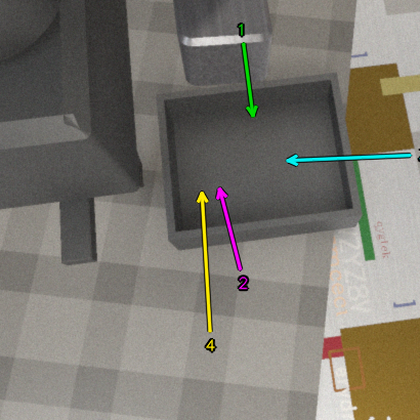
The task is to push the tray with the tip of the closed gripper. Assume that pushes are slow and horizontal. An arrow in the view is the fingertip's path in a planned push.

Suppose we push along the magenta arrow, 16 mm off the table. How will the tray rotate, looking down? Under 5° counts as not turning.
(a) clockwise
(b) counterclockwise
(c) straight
a
